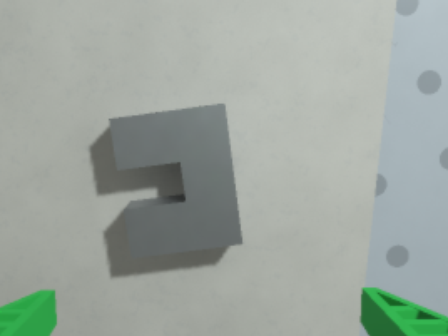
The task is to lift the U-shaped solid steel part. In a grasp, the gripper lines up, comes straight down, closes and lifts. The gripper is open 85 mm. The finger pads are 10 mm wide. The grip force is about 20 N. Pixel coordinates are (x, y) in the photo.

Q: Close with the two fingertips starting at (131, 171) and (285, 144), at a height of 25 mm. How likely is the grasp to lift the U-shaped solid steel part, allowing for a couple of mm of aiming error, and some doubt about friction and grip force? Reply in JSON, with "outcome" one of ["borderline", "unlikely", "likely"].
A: {"outcome": "borderline"}
